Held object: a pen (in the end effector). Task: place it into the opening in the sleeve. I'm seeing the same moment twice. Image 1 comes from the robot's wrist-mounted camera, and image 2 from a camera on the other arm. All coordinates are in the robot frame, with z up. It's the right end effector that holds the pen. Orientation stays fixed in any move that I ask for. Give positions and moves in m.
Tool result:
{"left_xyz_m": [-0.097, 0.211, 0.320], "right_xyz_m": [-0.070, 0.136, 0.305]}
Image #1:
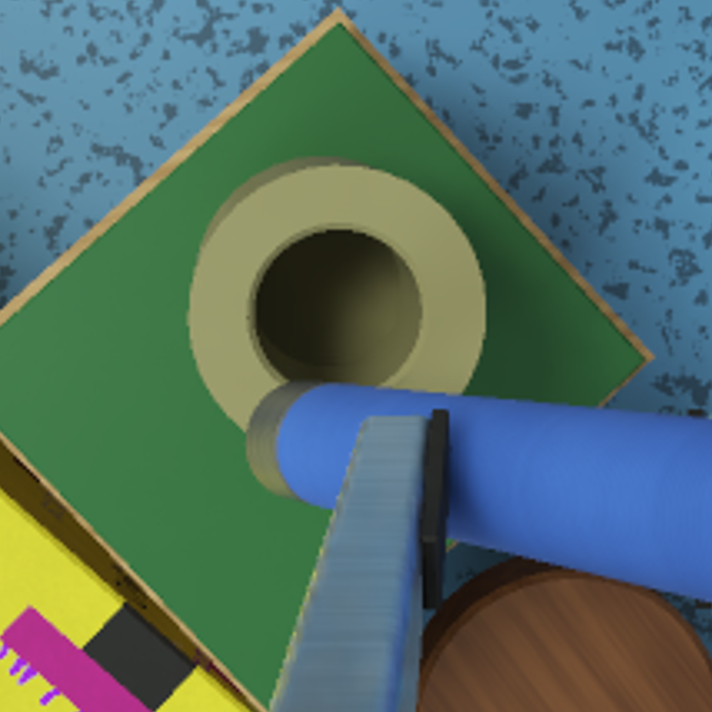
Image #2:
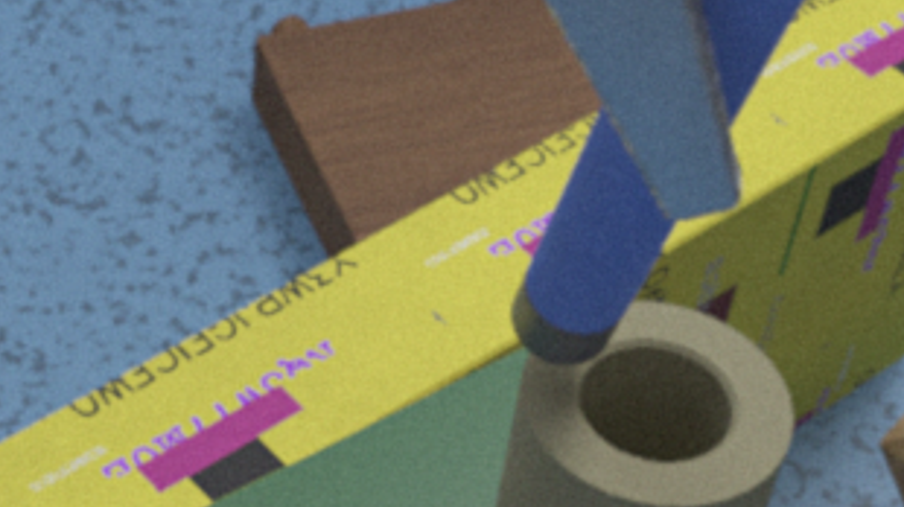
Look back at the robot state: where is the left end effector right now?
[-0.097, 0.211, 0.320]
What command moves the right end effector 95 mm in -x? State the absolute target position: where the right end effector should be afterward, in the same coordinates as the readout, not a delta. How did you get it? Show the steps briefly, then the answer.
Now at [-0.070, 0.136, 0.305]
Move by [-0.095, 0.000, 0.000]
x: -0.070 - 0.095 = -0.165
y: 0.136 + 0.000 = 0.136
z: 0.305 + 0.000 = 0.305
Final answer: [-0.165, 0.136, 0.305]
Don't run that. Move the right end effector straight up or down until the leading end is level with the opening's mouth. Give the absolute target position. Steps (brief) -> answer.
Now at [-0.070, 0.136, 0.305]
Move by [0.000, 0.000, -0.005]
x: -0.070 + 0.000 = -0.070
y: 0.136 + 0.000 = 0.136
z: 0.305 - 0.005 = 0.300
Final answer: [-0.070, 0.136, 0.300]
